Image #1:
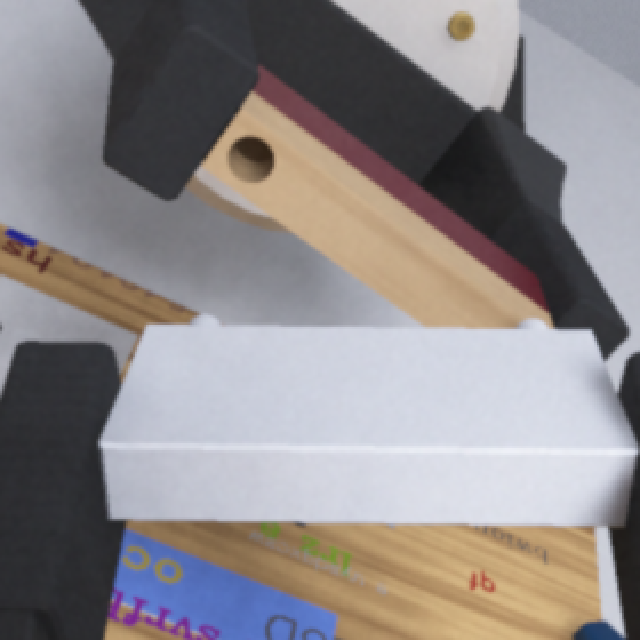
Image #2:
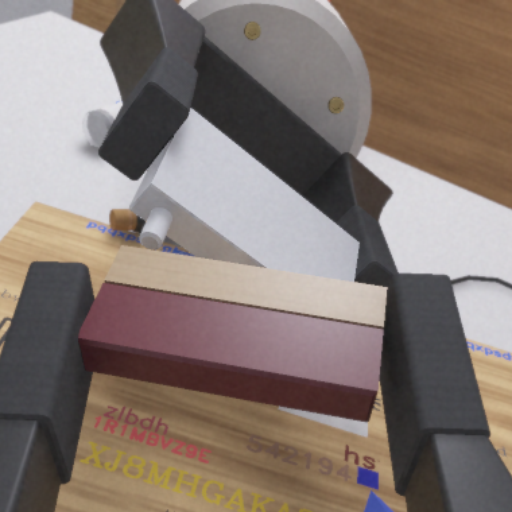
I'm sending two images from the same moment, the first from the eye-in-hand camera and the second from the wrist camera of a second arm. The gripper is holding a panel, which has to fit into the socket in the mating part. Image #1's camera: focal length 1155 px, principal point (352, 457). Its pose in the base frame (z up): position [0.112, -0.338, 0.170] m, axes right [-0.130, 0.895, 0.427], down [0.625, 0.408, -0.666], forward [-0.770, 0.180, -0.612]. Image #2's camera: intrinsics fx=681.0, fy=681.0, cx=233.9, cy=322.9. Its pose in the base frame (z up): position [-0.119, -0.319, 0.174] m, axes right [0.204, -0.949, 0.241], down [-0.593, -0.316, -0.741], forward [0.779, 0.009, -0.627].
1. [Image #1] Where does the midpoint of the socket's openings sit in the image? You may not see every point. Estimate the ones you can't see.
(387, 259)
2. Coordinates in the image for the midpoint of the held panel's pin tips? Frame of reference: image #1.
(368, 330)
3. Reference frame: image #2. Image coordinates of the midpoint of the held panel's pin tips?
(233, 301)
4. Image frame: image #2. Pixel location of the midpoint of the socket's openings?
(250, 282)
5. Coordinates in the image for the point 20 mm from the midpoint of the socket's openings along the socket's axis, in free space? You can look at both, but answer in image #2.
(268, 215)
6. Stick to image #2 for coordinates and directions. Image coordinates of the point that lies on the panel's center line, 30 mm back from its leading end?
(261, 207)
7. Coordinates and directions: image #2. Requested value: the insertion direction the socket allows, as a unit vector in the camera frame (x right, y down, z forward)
[-0.21, 0.73, -0.65]
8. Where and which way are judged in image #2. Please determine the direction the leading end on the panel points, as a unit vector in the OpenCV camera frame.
[-0.21, 0.73, -0.65]
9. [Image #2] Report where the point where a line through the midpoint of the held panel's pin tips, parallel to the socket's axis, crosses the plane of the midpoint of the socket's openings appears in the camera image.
(231, 309)
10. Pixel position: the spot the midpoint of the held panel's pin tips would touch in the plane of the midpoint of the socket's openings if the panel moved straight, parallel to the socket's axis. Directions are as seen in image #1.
(368, 323)
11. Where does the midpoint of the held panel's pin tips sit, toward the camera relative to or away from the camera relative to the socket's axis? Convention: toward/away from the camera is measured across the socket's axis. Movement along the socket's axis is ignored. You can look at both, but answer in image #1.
Away
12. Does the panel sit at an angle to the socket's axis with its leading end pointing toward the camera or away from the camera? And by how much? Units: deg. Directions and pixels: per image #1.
0°
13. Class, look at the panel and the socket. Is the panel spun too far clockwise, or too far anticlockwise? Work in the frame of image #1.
anticlockwise
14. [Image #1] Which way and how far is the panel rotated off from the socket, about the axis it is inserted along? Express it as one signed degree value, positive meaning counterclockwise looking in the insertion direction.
+37°
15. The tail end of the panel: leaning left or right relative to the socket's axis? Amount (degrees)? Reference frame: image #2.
0°
